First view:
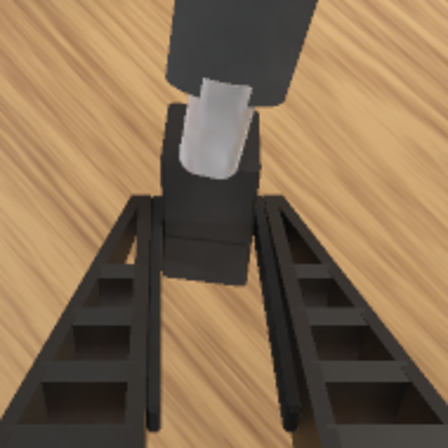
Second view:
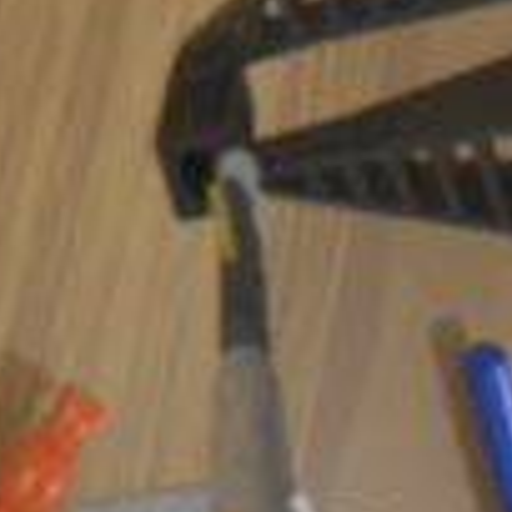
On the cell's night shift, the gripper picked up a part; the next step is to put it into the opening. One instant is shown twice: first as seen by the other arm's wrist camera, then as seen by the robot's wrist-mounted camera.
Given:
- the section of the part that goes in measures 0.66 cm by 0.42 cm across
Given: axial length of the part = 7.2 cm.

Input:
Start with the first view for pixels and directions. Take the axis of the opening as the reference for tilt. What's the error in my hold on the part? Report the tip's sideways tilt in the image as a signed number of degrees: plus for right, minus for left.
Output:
-6°
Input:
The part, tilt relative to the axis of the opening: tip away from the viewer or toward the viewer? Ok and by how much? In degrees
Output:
6° away
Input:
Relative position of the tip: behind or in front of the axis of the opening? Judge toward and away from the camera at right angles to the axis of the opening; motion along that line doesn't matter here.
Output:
In front
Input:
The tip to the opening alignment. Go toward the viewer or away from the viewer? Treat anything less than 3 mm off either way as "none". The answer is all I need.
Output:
Away
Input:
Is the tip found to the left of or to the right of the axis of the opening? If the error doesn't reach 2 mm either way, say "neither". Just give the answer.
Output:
neither
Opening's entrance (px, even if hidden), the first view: (211, 135)
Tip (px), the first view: (208, 159)
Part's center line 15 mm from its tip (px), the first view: (228, 71)
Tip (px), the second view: (238, 176)
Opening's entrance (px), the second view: (201, 175)
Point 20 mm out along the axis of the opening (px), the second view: (184, 281)
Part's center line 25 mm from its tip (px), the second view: (243, 289)
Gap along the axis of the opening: 1.3 mm
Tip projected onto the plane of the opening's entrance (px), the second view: (239, 170)
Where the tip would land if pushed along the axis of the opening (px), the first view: (208, 167)
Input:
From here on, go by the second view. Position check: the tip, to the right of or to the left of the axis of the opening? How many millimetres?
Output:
4.3 mm right
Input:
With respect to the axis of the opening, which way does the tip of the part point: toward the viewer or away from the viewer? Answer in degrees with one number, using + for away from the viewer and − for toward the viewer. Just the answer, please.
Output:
7
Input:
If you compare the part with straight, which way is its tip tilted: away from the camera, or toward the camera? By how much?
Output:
Away from the camera, 7 degrees
